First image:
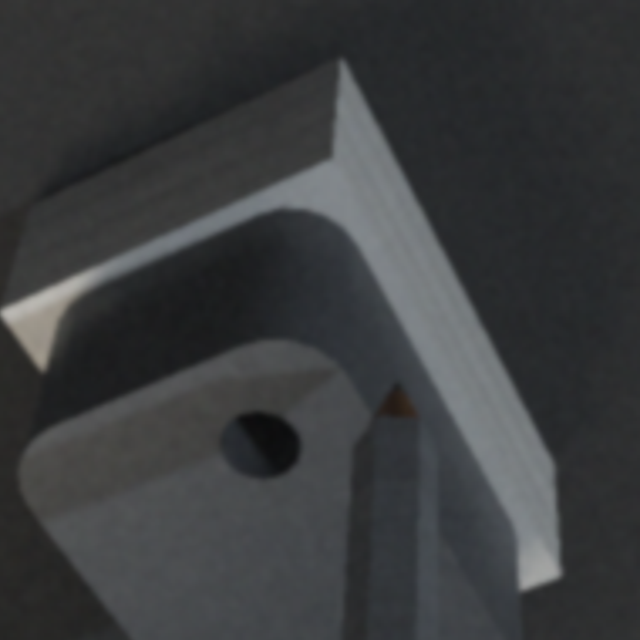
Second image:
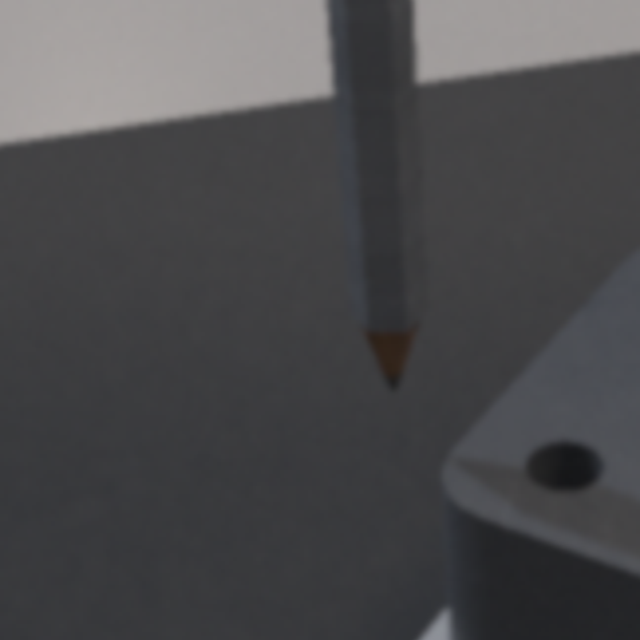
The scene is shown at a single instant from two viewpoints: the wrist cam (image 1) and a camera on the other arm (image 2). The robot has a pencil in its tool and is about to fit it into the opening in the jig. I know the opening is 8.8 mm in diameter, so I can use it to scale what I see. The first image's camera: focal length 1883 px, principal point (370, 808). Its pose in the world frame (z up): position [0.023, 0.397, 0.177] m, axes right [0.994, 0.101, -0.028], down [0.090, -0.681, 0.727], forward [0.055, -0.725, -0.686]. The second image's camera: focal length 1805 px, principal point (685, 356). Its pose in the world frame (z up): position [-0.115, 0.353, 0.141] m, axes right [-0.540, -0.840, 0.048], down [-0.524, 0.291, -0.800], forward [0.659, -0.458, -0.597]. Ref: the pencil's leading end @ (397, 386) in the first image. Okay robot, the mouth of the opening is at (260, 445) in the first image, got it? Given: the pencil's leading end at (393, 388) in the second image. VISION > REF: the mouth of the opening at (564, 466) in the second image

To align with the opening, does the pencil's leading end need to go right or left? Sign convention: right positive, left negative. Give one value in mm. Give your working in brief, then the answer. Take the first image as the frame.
Leading end at (397, 386), opening at (260, 445)
Gap along the axis ≈ 7.3 mm
Pushed straight in, it lands at (398, 345)
Its miss has a component of 130.2 px right
Scale that way ≈ 9.56 px/mm
Offset = 130.2 / 9.56 = 13.6 mm
Answer: -13.6
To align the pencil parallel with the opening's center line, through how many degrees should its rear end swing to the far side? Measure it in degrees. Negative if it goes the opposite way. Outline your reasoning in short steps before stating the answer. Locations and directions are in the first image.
Leading end at (397, 386)
30 mm back along its center line: (391, 580)
If it were straight, that would be at (391, 580)
The difference has a component of 0.0 px to the far side
At about 8.75 px/mm, that's 0.0 / 8.75 = 0.0 mm
Its rear end leans asin(0.0 / 30) = 0° that way
Answer: 0
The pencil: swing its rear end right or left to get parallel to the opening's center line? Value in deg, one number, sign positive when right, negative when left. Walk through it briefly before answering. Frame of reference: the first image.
Leading end at (397, 386)
30 mm back along its center line: (391, 580)
If it were straight, that would be at (391, 580)
The difference has a component of 0.0 px left
At about 11.28 px/mm, that's 0.0 / 11.28 = 0.0 mm
Its rear end leans asin(0.0 / 30) = 0° that way
Answer: 0
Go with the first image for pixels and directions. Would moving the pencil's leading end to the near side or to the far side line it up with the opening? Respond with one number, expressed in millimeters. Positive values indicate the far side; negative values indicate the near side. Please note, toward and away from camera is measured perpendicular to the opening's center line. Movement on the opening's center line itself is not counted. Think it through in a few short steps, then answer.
The first image: leading end at (397, 386), opening at (260, 445)
The second image: leading end at (393, 388), opening at (564, 466)
Let g be the gap along the axis, d the offset away from the first image's camera, and s the offset to the right in the first image
s ≈ 13.6 mm
In the first image it looks -7.5 mm out along the axis: 0.59 g + 0.81 d - 0.05 s = -7.5
In the second image it looks -18.9 mm across the axis (right is positive): 0.85 d - 0.52 s = -18.9
Solving: g = 7.5 mm, d = -13.9 mm
Answer: +13.9
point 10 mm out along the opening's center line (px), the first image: (254, 503)
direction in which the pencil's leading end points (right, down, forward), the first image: [0.03, -0.73, 0.69]
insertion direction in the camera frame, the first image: [0.03, -0.73, 0.69]
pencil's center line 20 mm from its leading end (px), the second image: (384, 236)
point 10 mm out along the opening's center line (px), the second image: (565, 395)
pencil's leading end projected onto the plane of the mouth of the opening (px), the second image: (397, 439)
